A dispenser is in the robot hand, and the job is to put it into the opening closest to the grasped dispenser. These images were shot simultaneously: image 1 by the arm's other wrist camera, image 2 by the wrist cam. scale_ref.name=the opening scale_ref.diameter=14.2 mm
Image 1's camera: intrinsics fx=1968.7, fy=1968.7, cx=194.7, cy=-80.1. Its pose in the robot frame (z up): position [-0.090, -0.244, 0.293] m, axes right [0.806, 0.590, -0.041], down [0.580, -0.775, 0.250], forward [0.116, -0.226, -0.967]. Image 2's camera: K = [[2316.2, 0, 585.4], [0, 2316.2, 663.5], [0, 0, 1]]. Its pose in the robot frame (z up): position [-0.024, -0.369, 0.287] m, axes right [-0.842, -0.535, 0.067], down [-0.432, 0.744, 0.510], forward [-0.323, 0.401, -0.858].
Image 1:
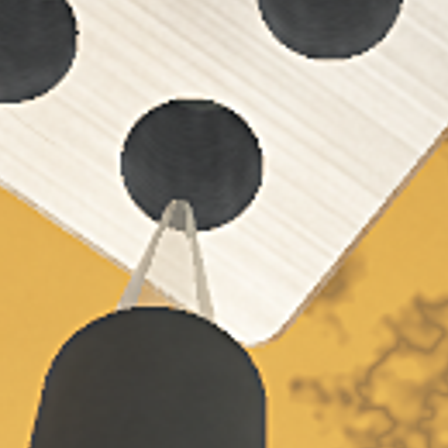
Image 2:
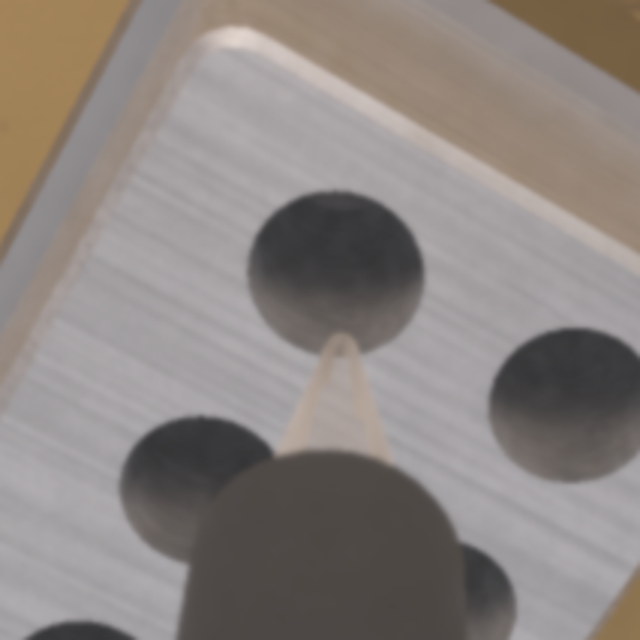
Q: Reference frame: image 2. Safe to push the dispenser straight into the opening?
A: Yes. It's lined up and straight, so guide it straight in.
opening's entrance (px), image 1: [191, 165]
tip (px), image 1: [179, 211]
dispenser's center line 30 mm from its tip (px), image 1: [159, 367]
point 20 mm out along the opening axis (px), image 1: [182, 248]
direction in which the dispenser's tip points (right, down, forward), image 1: [0.04, -0.26, 0.96]
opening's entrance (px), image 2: [336, 275]
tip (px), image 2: [341, 347]
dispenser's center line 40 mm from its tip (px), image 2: [325, 600]
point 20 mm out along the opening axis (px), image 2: [329, 376]
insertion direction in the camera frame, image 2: [-0.07, -0.51, 0.86]
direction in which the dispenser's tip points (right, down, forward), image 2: [-0.07, -0.50, 0.86]
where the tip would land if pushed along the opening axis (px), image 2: [345, 283]
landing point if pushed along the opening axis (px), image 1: [185, 158]
